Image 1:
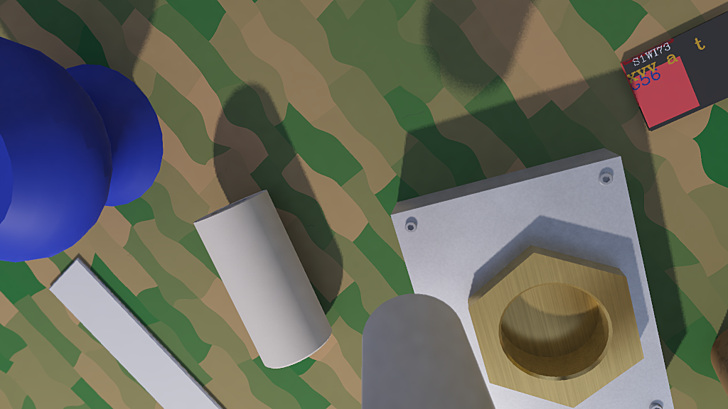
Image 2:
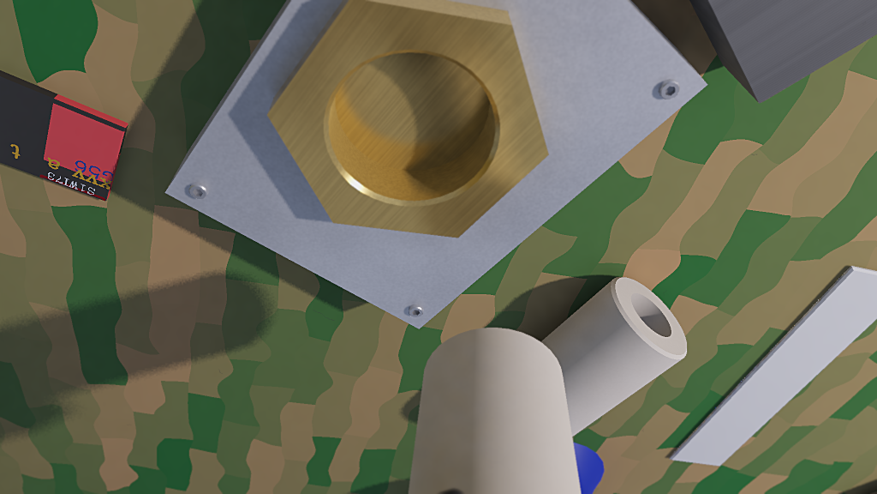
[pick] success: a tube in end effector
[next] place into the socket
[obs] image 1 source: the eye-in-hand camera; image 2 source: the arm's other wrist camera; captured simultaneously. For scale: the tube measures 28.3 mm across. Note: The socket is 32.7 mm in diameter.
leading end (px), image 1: (413, 340)
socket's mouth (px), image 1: (554, 332)
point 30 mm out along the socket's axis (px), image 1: (575, 389)
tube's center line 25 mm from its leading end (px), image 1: (424, 398)
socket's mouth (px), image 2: (412, 135)
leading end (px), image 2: (492, 382)
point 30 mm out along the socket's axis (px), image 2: (411, 231)
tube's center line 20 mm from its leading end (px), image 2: (493, 463)
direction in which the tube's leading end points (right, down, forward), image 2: [0.07, -0.52, 0.85]
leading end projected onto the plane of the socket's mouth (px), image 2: (481, 284)
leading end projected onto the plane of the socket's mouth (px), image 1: (421, 296)
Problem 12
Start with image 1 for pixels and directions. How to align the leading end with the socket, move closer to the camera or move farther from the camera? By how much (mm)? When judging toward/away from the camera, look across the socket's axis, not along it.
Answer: farther, 16 mm
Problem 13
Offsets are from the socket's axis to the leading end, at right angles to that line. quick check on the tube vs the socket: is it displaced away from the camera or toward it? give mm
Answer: toward the camera, 16 mm
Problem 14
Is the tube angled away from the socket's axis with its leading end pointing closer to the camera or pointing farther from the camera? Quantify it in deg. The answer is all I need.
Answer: closer, 2°
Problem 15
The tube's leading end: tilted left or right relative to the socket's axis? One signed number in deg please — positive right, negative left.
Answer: -10
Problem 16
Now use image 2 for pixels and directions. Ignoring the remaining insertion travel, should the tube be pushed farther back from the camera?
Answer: No.
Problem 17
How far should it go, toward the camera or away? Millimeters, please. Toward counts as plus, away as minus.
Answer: +42 mm
